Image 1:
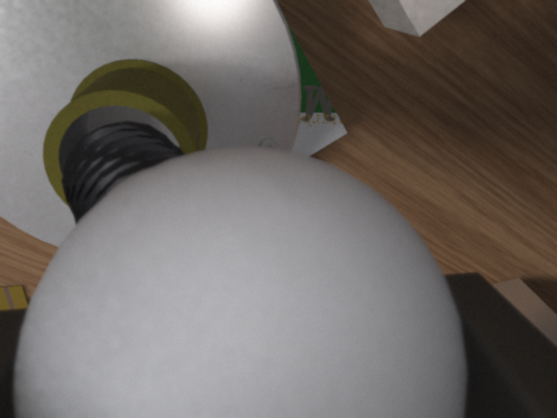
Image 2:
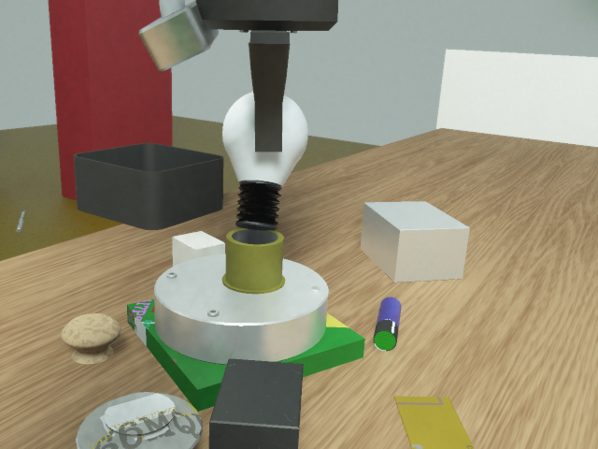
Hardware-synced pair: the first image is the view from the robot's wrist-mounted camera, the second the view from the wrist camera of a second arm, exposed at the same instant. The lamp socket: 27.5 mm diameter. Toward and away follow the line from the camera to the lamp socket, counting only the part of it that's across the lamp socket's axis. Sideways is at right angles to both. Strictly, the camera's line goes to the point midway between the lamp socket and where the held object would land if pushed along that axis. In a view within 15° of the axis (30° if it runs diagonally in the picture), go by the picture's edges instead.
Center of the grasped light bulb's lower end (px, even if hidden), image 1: (123,176)
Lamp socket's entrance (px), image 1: (122,165)
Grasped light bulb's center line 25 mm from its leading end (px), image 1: (162,230)
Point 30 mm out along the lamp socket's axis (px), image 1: (91,230)
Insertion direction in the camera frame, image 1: [-0.13, -0.46, 0.88]
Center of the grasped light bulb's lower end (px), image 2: (256,227)
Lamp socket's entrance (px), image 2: (255,236)
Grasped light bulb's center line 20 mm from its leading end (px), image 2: (259,194)
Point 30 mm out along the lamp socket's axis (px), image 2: (256,187)
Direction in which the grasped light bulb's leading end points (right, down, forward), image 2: [-0.09, 0.99, -0.13]
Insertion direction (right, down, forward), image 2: [-0.05, 0.95, 0.30]
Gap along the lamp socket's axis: 0.005 m
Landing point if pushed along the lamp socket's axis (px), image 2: (256,236)
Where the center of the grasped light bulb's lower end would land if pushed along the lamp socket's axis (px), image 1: (127,167)
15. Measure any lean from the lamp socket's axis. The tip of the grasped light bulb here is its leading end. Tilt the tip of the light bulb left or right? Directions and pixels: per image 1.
Right
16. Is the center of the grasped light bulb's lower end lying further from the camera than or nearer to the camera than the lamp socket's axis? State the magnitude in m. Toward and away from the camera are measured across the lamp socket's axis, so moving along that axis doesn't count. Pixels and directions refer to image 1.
0.000 m
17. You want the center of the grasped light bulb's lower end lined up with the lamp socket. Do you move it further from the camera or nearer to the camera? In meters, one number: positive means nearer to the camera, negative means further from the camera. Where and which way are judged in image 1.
0.000
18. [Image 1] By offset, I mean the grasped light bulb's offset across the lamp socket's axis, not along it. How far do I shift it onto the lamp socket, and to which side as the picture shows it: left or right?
1 mm to the left
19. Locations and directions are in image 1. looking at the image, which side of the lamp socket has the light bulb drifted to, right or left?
right
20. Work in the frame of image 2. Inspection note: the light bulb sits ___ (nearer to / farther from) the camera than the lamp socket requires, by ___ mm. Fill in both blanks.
Farther from, 1 mm
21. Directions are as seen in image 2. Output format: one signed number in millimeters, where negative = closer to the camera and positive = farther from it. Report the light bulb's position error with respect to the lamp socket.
1
